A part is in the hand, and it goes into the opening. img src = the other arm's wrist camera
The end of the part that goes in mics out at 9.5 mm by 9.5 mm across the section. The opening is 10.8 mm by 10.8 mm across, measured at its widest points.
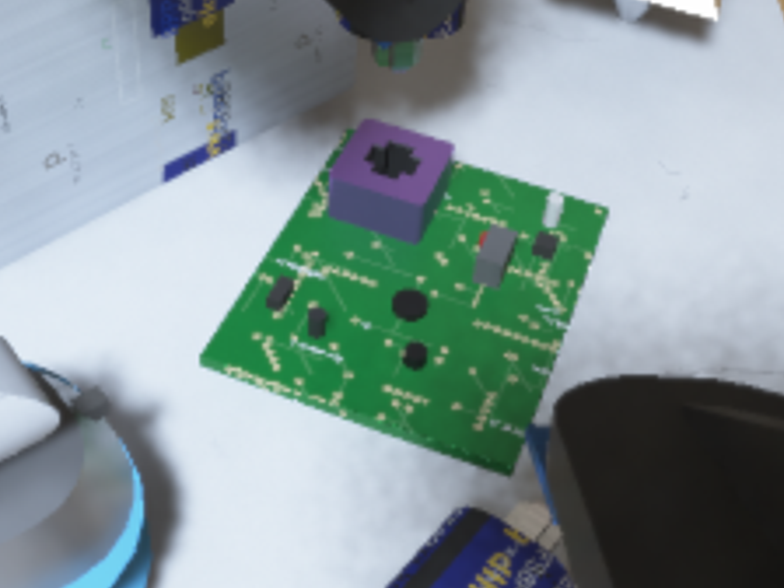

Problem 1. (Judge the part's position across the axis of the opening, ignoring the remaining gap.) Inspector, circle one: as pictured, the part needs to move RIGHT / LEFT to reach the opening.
Right
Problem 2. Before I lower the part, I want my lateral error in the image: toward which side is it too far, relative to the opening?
The left.
